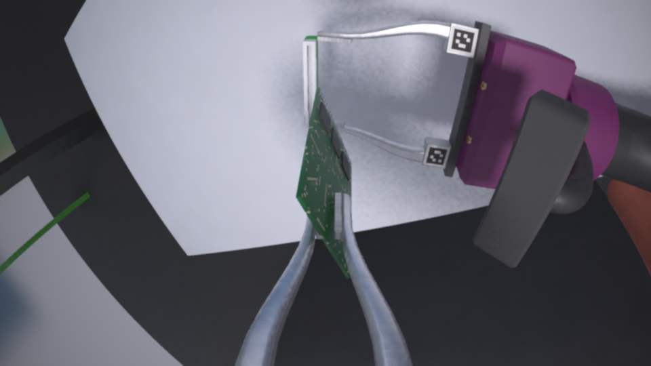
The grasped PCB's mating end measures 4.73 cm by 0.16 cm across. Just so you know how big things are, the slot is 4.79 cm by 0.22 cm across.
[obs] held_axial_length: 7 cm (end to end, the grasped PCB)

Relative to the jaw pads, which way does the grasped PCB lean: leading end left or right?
Right
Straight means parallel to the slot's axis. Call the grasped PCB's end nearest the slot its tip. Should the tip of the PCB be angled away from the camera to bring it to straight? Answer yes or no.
yes
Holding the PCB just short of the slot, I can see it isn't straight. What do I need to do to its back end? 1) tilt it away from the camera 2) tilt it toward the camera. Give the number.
2
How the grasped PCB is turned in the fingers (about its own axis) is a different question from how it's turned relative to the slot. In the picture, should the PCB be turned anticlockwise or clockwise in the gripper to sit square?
clockwise
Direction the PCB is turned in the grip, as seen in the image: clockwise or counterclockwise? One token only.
counterclockwise
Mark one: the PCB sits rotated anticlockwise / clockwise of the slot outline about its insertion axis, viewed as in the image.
anticlockwise
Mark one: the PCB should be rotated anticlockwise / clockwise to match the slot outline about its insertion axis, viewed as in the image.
clockwise
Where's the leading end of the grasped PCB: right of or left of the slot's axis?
Right
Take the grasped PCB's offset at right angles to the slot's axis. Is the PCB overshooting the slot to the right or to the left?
right
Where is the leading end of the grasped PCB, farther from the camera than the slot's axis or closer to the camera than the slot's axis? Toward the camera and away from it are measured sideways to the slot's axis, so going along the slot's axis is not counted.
Farther
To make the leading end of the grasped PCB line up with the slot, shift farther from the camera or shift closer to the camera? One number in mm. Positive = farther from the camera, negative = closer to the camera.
-10.0
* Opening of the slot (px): x=309, y=86
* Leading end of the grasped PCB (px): x=335, y=128
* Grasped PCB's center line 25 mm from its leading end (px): x=333, y=159
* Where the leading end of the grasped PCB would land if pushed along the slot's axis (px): x=335, y=105
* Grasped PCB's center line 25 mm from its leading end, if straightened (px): x=335, y=152
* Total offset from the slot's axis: 18.9 mm
